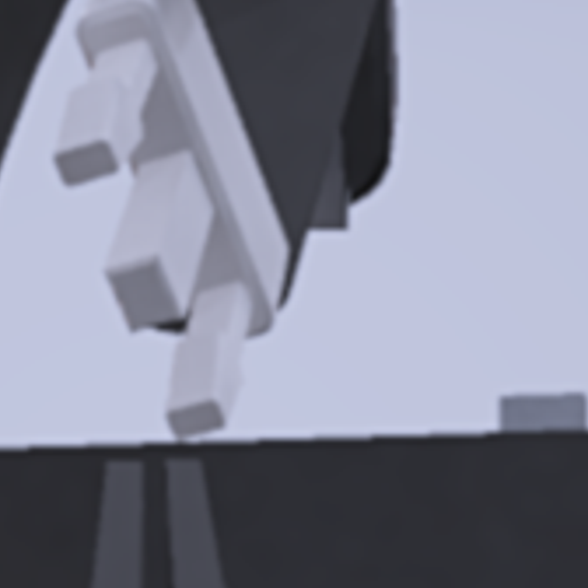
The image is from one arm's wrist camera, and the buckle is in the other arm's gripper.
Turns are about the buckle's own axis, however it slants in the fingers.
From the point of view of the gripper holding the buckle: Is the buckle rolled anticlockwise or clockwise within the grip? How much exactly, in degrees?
clockwise, 16°
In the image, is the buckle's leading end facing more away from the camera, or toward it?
toward
